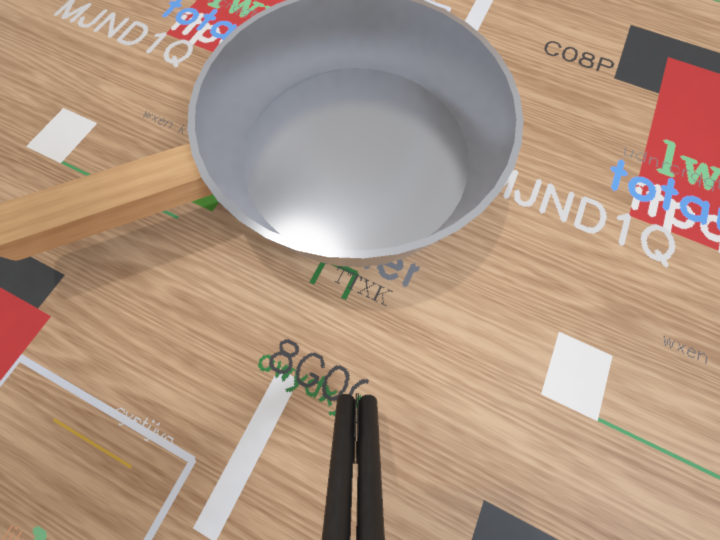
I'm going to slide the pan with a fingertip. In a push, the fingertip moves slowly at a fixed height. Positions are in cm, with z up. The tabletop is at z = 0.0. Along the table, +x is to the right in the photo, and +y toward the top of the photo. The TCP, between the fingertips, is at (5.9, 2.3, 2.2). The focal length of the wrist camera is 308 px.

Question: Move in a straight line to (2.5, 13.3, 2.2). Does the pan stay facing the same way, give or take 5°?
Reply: No.

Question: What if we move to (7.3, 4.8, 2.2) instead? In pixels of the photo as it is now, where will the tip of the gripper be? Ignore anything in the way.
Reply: (385, 347)
